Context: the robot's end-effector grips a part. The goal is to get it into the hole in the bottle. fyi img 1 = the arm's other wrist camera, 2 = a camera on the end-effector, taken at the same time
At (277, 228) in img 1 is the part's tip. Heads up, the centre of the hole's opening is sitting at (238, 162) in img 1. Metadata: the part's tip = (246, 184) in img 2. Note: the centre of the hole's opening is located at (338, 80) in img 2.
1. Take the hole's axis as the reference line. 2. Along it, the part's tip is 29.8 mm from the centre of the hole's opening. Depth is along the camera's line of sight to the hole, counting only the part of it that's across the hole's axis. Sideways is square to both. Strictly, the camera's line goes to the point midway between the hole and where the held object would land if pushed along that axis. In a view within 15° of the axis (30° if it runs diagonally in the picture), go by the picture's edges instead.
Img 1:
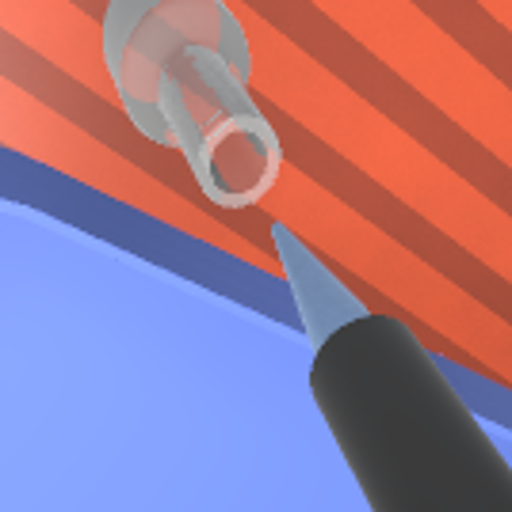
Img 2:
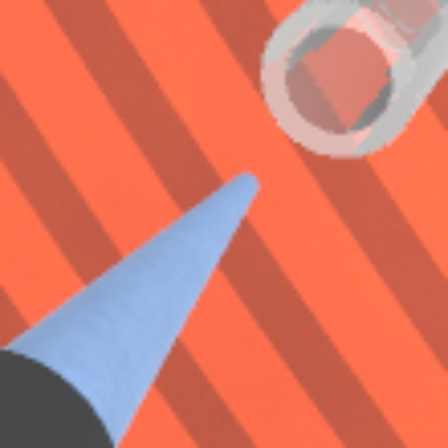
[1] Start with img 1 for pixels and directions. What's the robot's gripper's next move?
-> It's lined up and straight, so push it straight in.

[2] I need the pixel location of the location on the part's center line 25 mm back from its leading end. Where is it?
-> (319, 296)

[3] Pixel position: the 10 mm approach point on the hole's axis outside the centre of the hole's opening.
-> (250, 182)

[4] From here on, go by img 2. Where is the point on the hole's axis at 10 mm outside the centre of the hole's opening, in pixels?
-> (310, 111)

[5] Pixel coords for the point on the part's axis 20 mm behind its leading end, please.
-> (160, 282)

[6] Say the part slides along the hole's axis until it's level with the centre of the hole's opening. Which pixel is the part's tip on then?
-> (340, 80)

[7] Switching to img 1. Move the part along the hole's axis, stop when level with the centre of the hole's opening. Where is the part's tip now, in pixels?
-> (237, 163)
